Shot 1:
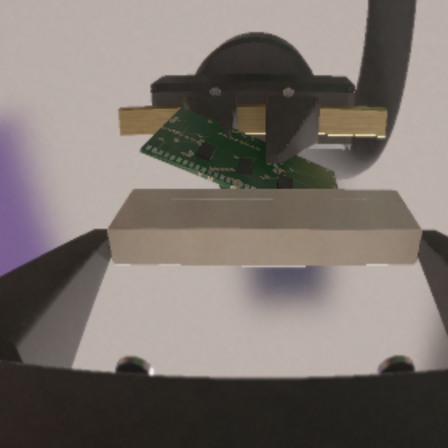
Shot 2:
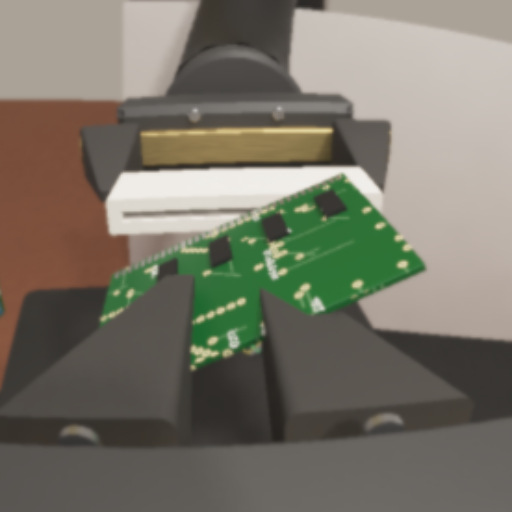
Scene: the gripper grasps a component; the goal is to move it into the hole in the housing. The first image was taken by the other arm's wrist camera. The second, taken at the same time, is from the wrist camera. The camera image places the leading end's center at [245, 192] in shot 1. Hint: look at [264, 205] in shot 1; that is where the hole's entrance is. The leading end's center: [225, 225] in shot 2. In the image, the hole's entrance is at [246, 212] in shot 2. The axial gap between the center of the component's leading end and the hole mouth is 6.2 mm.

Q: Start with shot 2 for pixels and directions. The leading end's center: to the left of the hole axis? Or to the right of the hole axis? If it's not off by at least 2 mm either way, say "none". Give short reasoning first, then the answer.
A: Leading end at [225, 225], hole at [246, 212]
Gap along the axis ≈ 6.2 mm
Pushed straight in, it lands at [225, 216]
Its miss has a component of 21.3 px left
Scale that way ≈ 3.65 px/mm
Offset = 21.3 / 3.65 = 5.8 mm
Answer: Left

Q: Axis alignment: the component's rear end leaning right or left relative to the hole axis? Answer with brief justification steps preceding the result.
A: Leading end at [225, 225]
50 mm back along its center line: [245, 333]
If it were straight, that would be at [230, 334]
The difference has a component of 15.1 px right
At about 5.57 px/mm, that's 15.1 / 5.57 = 2.7 mm
Its rear end leans asin(2.7 / 50) = 3° that way, so its leading end points left
Answer: Right

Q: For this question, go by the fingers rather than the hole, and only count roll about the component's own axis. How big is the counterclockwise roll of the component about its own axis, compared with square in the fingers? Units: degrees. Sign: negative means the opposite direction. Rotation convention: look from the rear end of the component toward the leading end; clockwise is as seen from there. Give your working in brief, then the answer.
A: Across its leading end, its midline runs from [117, 274] to [339, 176]
Square in the fingers, that would run from [102, 232] to [345, 220]
So it's rolled about 23° counterclockwise
Answer: 23

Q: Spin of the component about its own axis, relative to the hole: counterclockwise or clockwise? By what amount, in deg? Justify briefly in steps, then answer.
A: Across its leading end, its midline runs from [117, 274] to [339, 176]
Matched to the hole, that would run from [102, 232] to [345, 220]
So it's rolled about 23° counterclockwise
Answer: Counterclockwise, 23°
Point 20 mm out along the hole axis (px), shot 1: [264, 179]
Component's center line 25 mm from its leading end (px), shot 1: [252, 164]
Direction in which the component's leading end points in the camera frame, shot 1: [-0.01, 0.46, -0.89]
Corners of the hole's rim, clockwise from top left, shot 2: [124, 212], [365, 206], [365, 213], [124, 220]
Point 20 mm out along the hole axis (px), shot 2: [250, 242]
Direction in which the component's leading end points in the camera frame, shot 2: [-0.13, -0.46, 0.88]
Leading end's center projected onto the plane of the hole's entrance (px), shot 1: [244, 201]
